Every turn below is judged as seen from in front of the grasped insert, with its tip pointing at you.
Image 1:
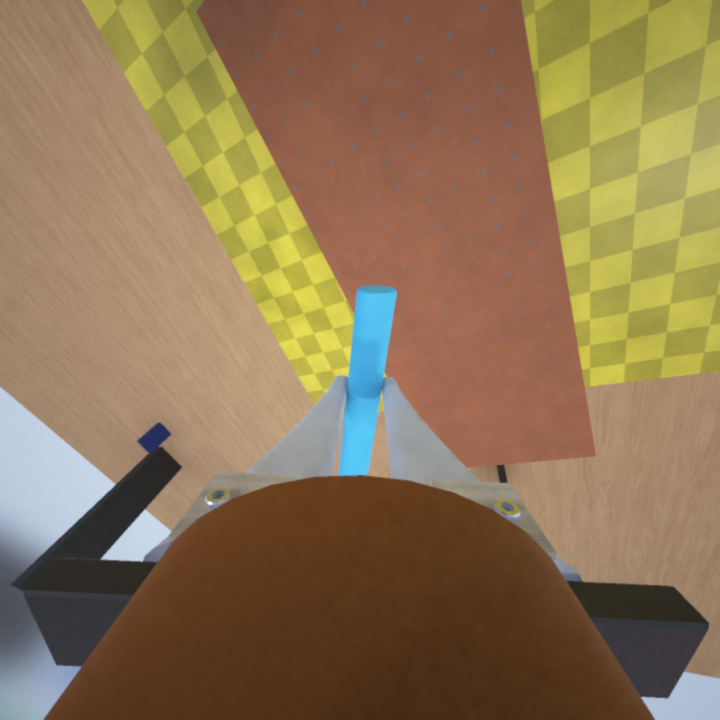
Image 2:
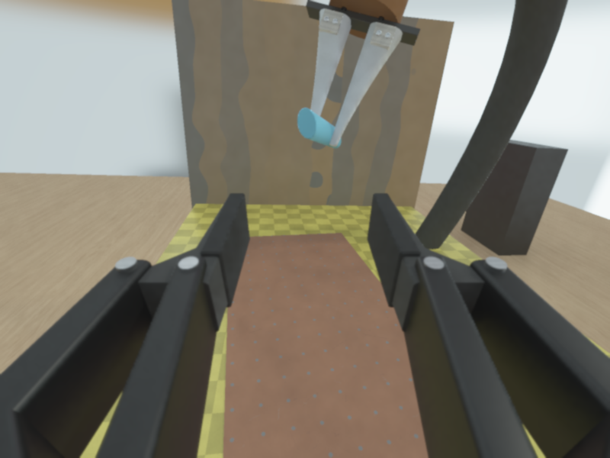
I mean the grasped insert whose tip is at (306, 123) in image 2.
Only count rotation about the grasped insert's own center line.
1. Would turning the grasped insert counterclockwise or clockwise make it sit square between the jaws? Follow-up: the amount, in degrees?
clockwise, 31°

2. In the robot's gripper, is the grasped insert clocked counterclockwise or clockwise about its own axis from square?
counterclockwise
